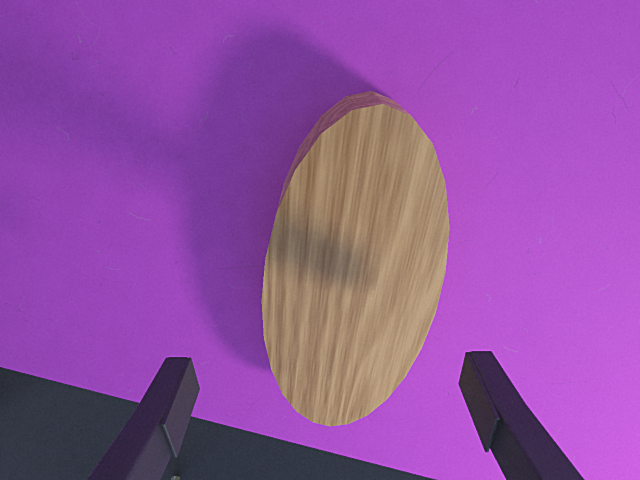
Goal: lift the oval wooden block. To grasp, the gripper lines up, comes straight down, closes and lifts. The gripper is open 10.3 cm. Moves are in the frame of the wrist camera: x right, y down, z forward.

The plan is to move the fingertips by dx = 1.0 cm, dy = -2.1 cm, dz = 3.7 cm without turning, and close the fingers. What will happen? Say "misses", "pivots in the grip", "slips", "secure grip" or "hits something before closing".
secure grip

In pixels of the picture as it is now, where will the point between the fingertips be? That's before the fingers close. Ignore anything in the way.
(346, 300)

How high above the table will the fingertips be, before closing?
2.7 cm

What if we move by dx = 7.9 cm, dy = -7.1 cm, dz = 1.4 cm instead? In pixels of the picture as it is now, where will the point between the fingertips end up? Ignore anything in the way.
(512, 192)

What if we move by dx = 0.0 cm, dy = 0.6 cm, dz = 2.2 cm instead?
(327, 366)
